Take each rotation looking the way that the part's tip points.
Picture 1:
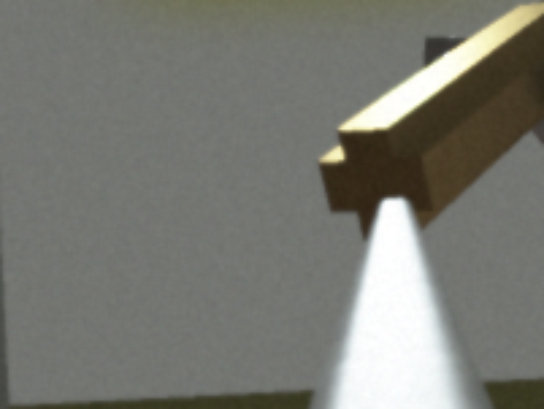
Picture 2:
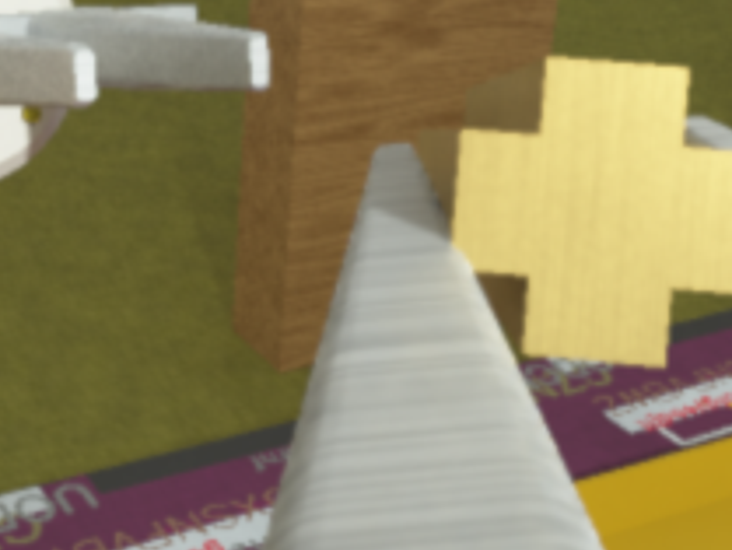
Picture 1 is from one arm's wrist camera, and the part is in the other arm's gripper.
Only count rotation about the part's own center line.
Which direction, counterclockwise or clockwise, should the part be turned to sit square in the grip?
Counterclockwise
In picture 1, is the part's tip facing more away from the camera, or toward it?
Toward
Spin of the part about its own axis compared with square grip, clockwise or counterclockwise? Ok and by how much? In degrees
Clockwise, 10°
